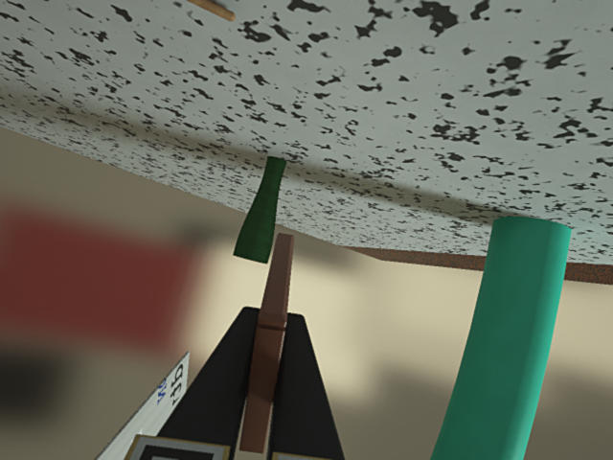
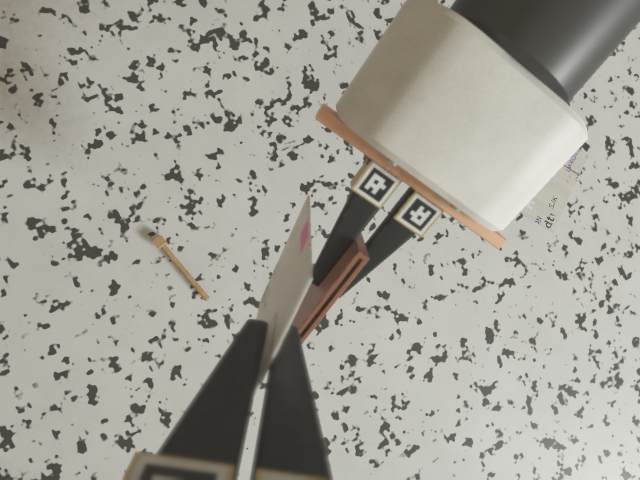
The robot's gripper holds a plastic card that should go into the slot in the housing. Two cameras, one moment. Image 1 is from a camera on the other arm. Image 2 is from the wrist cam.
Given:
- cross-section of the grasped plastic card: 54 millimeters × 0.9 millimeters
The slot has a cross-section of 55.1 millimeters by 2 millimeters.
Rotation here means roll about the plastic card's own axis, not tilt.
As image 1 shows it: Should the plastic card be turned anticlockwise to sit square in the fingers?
no
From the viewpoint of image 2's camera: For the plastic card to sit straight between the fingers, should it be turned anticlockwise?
yes
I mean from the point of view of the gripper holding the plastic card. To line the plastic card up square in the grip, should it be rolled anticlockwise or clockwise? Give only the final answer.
anticlockwise
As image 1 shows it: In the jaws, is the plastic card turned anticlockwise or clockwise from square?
anticlockwise
